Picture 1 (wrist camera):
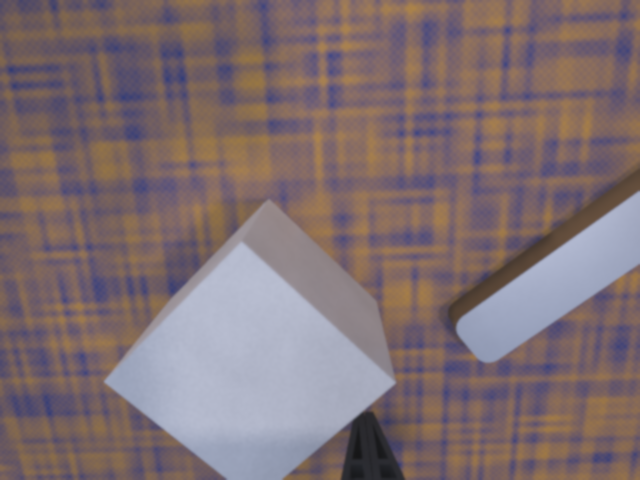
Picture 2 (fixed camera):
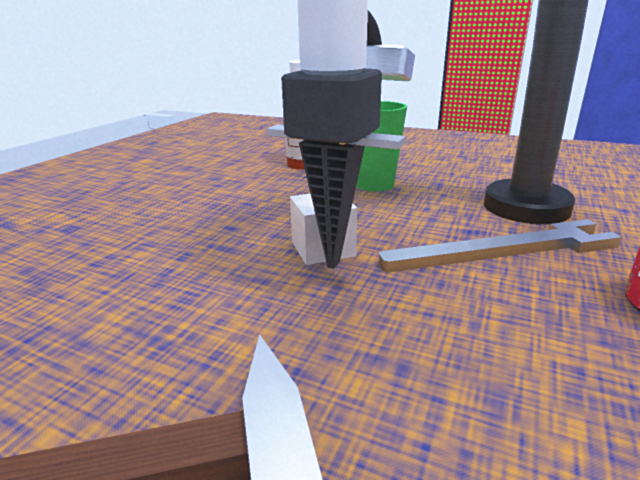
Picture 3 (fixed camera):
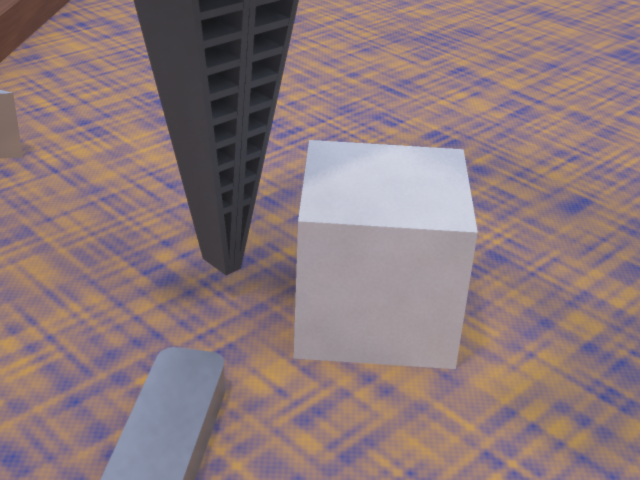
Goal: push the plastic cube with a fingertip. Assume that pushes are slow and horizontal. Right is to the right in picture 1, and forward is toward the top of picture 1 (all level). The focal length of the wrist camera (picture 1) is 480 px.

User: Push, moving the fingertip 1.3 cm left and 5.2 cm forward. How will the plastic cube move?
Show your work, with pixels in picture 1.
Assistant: The push goes from (363, 427) to (322, 275).
In picture 1, it goes mostly up.
The center of mass is at (262, 334). Projected to the push's height, it's at (268, 314).
The push's line passes right of the center of mass.
Pushing up, right of the center of mass, turns it counterclockwise.
Answer: It slides, and turns counterclockwise by about 45° (seen from above).
